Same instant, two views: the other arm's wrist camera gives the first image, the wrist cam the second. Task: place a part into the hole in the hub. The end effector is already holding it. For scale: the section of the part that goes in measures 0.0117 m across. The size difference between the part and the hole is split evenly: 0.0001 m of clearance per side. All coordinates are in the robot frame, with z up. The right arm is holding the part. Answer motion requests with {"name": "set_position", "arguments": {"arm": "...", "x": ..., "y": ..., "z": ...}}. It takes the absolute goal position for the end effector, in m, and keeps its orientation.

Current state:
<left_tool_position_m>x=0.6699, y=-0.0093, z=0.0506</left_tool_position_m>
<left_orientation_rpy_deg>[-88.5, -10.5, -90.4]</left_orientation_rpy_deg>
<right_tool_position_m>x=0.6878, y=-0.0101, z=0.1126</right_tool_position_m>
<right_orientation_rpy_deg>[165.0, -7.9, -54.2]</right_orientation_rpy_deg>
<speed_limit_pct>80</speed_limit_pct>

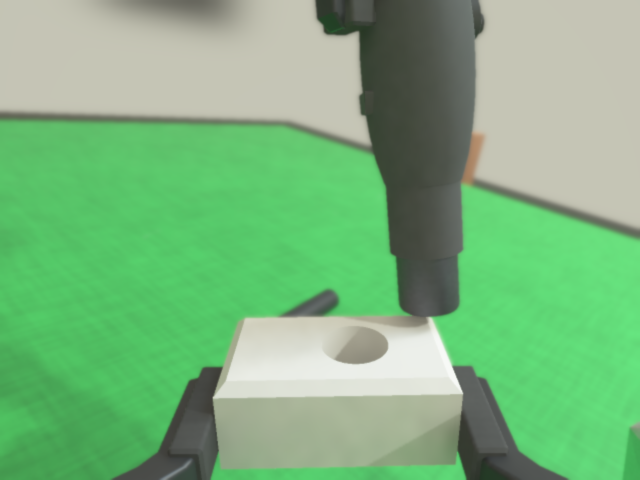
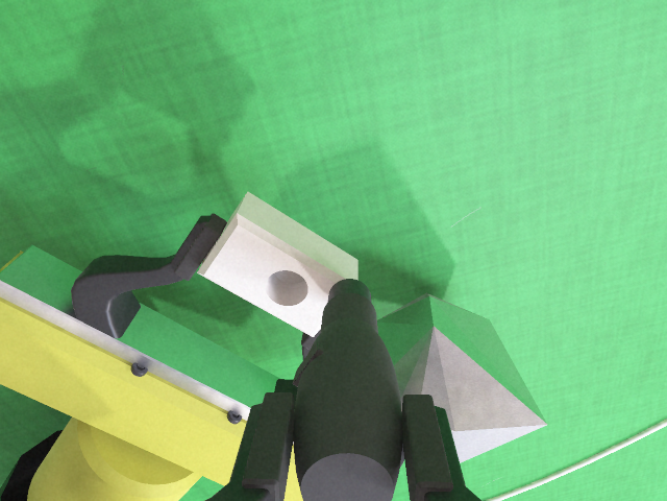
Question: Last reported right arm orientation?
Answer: [165.0, -7.9, -54.2]
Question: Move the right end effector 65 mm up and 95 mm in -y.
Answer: {"name": "set_position", "arguments": {"arm": "right", "x": 0.6878, "y": -0.1051, "z": 0.1776}}
